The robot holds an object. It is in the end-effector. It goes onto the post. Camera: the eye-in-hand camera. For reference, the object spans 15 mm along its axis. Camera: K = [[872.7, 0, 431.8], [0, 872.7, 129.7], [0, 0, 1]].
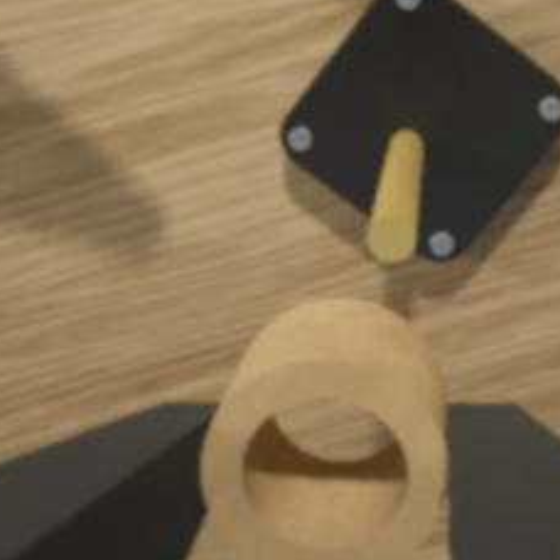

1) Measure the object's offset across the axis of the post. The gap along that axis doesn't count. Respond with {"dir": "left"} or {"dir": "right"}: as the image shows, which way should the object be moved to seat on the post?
{"dir": "right"}
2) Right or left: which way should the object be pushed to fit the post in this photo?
It should be pushed to the right.
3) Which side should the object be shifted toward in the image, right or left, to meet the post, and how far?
Right, 2 mm
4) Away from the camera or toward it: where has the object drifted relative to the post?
Away from it
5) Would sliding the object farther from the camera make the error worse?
Yes
